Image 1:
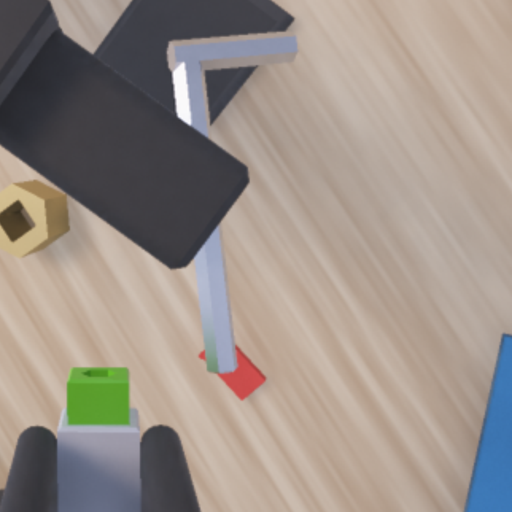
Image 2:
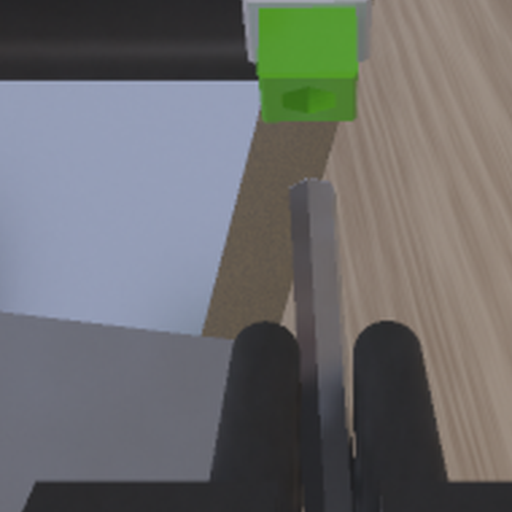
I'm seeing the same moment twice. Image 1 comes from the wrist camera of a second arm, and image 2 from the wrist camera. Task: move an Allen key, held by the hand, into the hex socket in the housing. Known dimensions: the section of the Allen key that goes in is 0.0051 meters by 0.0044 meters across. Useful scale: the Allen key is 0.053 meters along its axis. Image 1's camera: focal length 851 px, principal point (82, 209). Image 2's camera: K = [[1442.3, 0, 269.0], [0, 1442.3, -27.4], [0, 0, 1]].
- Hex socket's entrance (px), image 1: (98, 373)
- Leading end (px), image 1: (222, 370)
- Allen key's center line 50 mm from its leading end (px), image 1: (187, 57)
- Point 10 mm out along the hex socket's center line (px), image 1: (98, 311)
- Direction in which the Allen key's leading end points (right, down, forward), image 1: [0.11, 0.99, 0.00]
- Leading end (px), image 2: (312, 188)
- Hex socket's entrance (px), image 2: (308, 100)
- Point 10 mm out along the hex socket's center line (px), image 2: (309, 202)
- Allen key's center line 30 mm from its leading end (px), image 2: (328, 480)
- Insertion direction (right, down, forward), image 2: [0.01, -0.85, 0.52]
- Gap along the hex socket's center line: 0 mm
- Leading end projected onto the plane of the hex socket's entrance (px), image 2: (312, 185)
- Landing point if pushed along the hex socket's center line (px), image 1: (222, 373)
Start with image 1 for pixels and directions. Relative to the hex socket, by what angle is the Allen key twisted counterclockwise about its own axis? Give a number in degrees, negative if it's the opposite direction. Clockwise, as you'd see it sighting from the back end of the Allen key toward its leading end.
11.6
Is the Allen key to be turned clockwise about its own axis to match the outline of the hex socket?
Yes
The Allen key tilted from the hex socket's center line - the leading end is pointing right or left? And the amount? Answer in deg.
Right, 6.1°
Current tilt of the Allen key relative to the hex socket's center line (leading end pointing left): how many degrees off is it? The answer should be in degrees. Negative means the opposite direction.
-6.1
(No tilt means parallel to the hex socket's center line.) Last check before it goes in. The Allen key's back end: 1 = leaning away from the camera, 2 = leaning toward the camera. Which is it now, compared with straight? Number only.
1
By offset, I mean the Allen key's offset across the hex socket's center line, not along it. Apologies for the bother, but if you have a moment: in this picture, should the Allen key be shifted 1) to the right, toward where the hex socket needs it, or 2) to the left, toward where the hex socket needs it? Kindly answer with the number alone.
2
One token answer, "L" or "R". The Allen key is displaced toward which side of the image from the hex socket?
R
